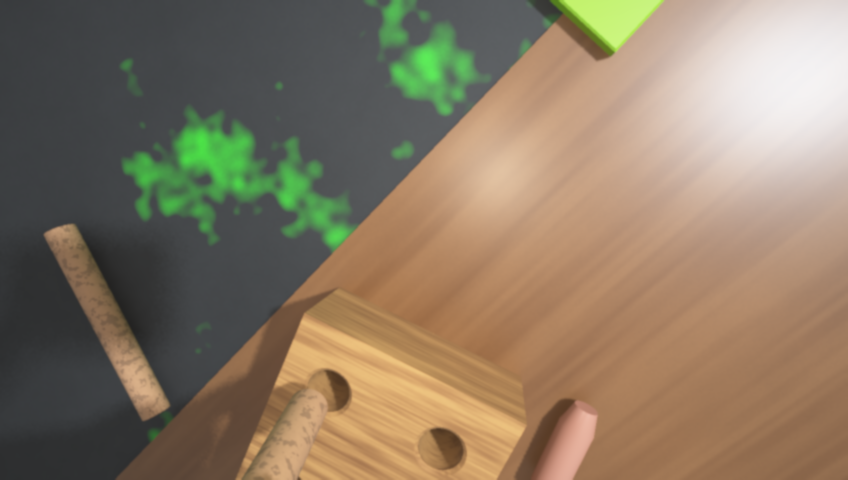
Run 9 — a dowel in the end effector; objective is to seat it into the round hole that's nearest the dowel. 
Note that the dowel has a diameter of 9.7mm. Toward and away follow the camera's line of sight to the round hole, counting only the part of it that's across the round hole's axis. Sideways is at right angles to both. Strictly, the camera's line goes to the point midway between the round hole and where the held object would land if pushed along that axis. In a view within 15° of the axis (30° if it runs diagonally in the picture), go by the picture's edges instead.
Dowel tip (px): (308, 406)
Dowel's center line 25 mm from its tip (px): (273, 472)
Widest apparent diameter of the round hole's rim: 45 px
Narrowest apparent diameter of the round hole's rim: 40 px
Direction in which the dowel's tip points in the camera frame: [0.06, -0.20, 0.98]
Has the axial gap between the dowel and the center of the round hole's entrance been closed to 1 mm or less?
No
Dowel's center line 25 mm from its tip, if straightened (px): (260, 466)
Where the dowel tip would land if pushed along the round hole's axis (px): (322, 389)
